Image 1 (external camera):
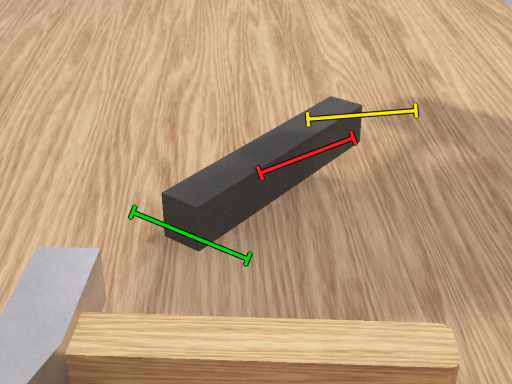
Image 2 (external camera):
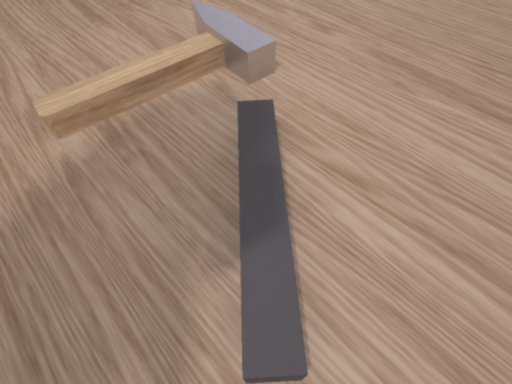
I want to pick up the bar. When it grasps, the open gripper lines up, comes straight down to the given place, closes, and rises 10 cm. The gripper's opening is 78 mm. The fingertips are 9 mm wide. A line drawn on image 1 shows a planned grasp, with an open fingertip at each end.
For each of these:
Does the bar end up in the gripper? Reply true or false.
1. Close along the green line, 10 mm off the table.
true
